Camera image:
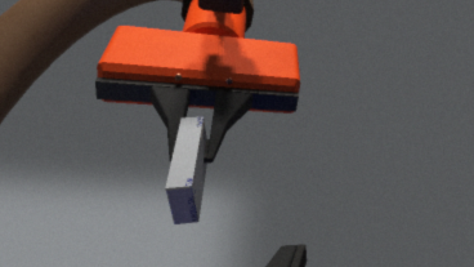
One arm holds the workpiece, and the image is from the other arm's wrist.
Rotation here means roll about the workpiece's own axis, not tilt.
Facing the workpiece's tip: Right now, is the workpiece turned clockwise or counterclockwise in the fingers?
Counterclockwise

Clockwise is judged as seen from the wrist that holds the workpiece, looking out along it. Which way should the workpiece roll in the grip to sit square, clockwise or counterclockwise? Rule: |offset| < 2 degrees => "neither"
Counterclockwise

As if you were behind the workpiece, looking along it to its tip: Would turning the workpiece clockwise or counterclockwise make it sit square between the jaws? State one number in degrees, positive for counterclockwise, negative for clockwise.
9

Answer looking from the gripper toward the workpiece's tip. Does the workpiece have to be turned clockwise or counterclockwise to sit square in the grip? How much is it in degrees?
Counterclockwise, 9 degrees
